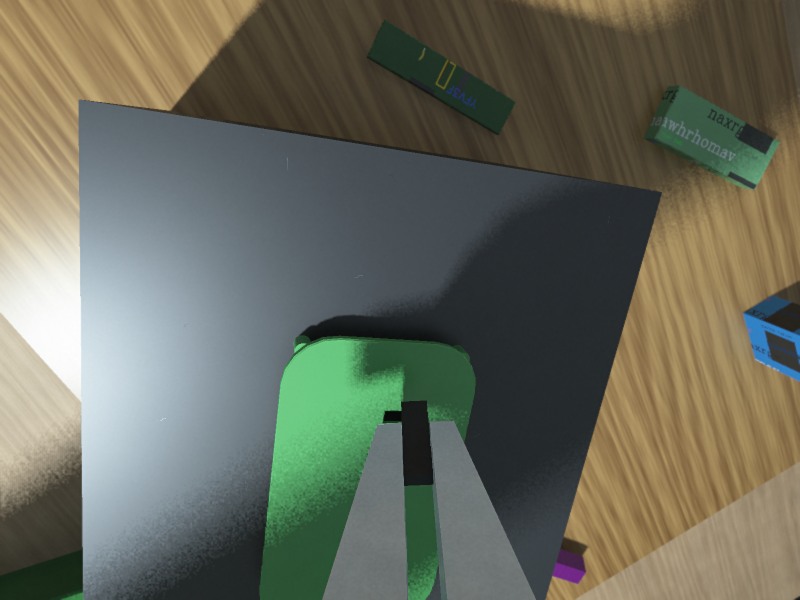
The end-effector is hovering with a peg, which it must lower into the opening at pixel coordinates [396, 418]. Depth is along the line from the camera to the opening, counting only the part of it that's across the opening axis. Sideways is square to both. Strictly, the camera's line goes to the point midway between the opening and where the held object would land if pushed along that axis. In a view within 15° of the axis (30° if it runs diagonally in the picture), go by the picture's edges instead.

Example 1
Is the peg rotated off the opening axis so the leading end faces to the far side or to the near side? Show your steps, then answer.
Leading end at x=414, y=406
20 mm back along its center line: x=417, y=463
If it were straight, that would be at x=433, y=444
The difference has a component of 13.1 px to the far side
At about 3.21 px/mm, that's 13.1 / 3.21 = 4.1 mm
Its tail end leans asin(4.1 / 20) = 12° that way, so its leading end points to the near side
Final answer: Near side
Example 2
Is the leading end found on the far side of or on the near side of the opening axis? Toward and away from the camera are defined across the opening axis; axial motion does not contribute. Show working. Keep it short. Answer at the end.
Leading end at x=414, y=406, opening at x=396, y=418
Gap along the axis ≈ 8.1 mm
Pushed straight in, it lands at x=407, y=393
Its miss has a component of 17.6 px to the near side
Scale that way ≈ 2.82 px/mm
Offset = 17.6 / 2.82 = 6.2 mm
Final answer: Near side
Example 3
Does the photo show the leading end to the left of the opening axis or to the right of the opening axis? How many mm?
6.3 mm right
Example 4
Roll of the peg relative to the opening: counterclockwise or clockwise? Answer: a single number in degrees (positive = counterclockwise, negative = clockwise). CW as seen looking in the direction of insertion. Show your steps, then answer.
Across its leading end, its midline runs from x=401, y=406 to x=426, y=405
Matched to the opening, that would run from x=401, y=404 to x=426, y=407
So it's rolled about 13° counterclockwise
Final answer: 13
